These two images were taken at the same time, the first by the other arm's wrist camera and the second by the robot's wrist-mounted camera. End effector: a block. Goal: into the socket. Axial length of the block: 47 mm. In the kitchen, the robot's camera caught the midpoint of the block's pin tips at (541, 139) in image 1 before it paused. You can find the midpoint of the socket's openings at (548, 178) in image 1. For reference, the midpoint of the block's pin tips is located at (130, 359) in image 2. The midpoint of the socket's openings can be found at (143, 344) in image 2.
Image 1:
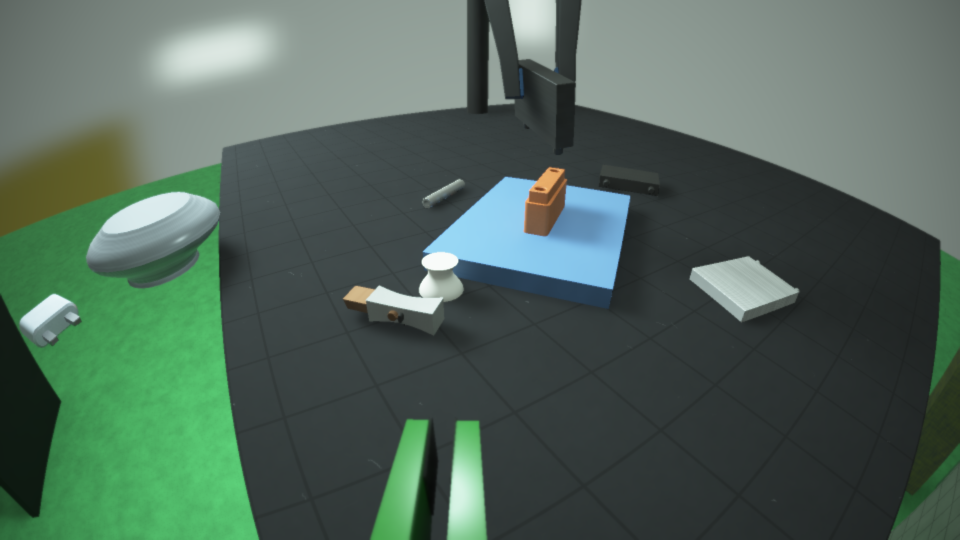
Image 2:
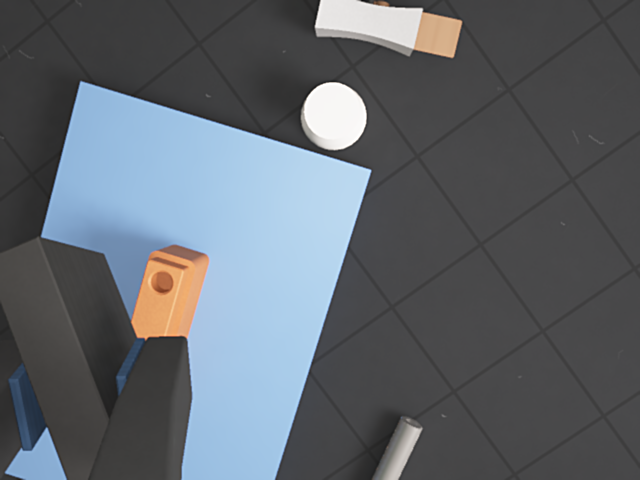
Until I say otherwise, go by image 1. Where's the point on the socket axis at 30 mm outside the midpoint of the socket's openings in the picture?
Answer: (551, 136)

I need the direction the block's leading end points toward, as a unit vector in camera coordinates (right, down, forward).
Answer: [0.07, 0.74, 0.67]

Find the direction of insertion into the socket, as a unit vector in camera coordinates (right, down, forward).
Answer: [0.00, 0.86, 0.50]

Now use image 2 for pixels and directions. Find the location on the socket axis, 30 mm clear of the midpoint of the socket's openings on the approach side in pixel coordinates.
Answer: (107, 373)

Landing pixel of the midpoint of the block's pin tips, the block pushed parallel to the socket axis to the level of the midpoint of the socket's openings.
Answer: (161, 333)

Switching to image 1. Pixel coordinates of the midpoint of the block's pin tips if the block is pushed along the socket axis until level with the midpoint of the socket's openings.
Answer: (539, 180)

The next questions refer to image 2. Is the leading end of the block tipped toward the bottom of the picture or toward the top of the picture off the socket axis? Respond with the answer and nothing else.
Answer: Down

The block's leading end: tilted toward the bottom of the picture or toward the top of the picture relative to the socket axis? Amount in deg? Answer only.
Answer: 12° down

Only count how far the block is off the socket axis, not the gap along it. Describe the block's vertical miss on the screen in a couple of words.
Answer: Too far up

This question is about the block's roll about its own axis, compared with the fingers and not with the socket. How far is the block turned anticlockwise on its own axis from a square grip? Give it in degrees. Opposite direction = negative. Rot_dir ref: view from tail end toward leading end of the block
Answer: 22

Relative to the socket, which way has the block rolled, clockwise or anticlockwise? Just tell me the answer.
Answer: Anticlockwise

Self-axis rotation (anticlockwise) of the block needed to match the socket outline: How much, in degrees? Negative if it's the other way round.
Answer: -41

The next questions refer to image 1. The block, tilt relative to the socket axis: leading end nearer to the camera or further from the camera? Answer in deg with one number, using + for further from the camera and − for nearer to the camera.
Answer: 12

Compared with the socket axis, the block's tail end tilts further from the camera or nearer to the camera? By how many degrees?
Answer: 12° nearer
